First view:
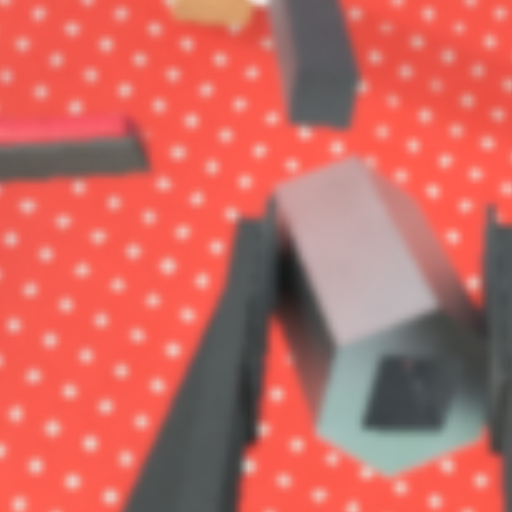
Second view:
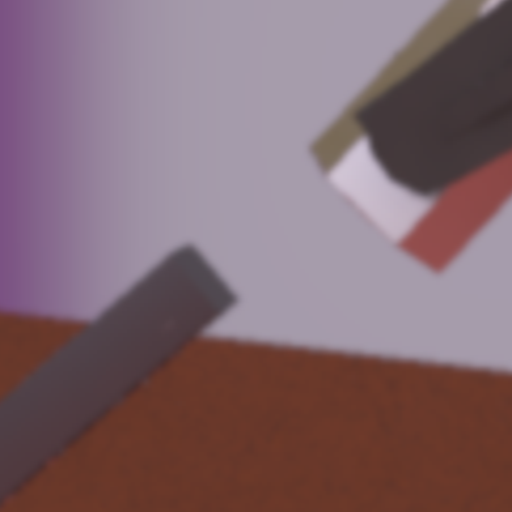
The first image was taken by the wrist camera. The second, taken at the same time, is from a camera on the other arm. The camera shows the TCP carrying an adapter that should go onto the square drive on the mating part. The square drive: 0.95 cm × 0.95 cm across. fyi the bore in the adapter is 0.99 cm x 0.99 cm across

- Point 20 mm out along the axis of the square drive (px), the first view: (341, 178)
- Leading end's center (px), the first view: (336, 230)

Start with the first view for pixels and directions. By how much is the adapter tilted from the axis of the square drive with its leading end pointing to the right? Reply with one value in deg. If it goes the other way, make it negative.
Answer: -7.3

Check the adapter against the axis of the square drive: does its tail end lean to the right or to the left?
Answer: Right
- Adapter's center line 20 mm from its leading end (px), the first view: (374, 313)
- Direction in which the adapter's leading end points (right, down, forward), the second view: [-0.69, 0.73, 0.00]
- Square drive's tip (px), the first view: (324, 100)

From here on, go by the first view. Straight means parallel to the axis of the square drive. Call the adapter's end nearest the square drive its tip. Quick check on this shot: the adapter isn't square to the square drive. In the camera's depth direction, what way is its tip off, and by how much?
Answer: Away from the camera, 4.2°

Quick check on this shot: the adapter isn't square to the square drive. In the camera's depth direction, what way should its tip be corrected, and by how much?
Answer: Toward the camera, 4.2°
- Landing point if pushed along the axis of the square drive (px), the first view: (319, 144)
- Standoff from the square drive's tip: 21.0 mm
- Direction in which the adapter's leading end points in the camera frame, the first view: [-0.26, -0.46, 0.85]
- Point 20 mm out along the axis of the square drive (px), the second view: (327, 171)

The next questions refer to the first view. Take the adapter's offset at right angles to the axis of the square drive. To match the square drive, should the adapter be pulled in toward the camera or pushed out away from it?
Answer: Pulled in

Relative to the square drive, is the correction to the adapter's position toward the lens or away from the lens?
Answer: Toward the lens
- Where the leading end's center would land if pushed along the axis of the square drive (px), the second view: (245, 322)
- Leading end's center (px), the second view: (372, 212)
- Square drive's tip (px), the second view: (205, 277)
